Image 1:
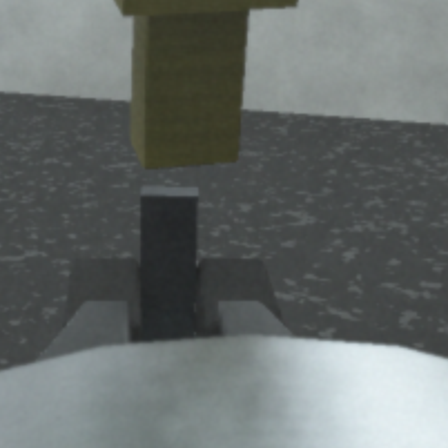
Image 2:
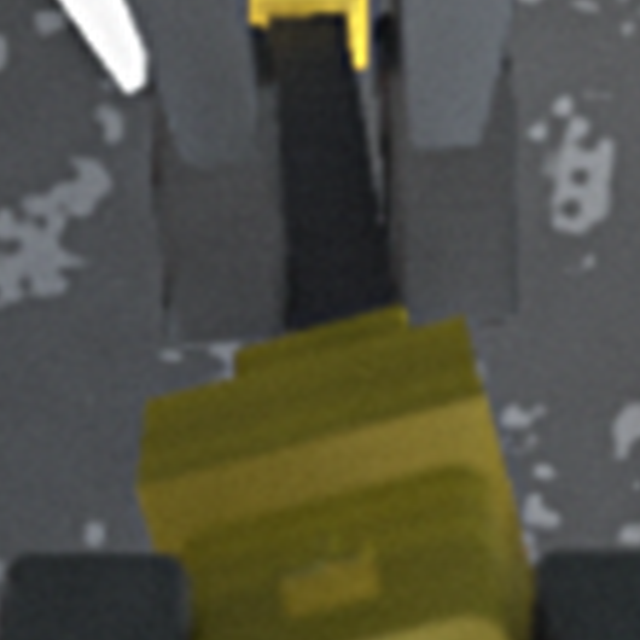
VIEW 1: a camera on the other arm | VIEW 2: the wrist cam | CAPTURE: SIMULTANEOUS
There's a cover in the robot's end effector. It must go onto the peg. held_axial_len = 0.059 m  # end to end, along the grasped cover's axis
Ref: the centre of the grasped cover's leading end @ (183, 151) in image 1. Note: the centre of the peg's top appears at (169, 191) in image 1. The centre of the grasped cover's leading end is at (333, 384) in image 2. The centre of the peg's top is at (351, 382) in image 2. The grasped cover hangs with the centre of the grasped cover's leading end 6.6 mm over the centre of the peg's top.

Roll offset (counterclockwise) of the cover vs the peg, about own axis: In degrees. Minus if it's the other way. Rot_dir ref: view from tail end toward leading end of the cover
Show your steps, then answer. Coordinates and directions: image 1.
Across its leading end, its midline runs from (135, 155) to (229, 147)
Matched to the peg, that would run from (134, 149) to (231, 153)
So it's rolled about 15° counterclockwise
So: 15
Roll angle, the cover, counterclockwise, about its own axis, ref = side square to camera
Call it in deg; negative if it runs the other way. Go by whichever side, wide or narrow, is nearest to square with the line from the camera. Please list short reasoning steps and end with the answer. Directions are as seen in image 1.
Across its leading end, its midline runs from (135, 155) to (229, 147)
Square to the camera, that would run from (134, 149) to (231, 153)
So it's rolled about 15° counterclockwise
So: 15
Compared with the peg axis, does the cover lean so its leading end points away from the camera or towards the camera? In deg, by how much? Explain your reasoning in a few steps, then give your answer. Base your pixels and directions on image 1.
If it were straight, the cover would be seen about 74° from end-on
It's seen about 63° from end-on
Its tail end leans 74 - 63 = 11° towards the camera, so its leading end points away from the camera
So: 11° away
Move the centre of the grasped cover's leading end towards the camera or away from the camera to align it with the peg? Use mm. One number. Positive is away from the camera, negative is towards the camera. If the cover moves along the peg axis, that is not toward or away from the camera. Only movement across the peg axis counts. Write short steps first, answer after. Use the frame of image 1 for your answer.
Image 1: leading end at (183, 151), peg at (169, 191)
Image 2: leading end at (333, 384), peg at (351, 382)
Let g be the gap along the axis, d the offset away from image 1's camera, and s the offset to the right in image 1
s ≈ 1.7 mm
In image 1 it looks 5.2 mm out along the axis: 0.95 g + 0.31 d = 5.2
In image 2 it looks 0.0 mm out along the axis: 0.49 g + 0.87 d - 0.09 s = 0.0
Solving: g = 6.6 mm, d = -3.6 mm
So: 3.6
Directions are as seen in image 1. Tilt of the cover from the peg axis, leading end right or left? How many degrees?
1° left
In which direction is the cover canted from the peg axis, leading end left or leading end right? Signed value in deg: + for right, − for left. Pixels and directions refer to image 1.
-1
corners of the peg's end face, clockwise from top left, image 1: (142, 186), (198, 187), (197, 196), (140, 195)
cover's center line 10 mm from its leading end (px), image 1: (186, 81)
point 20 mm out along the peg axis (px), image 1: (171, 45)
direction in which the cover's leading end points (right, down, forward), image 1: [-0.02, 0.89, 0.46]
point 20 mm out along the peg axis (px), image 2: (370, 526)
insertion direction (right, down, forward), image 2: [-0.04, -0.46, 0.89]
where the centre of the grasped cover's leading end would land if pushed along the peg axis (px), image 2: (327, 340)
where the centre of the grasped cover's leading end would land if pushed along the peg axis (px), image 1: (182, 199)
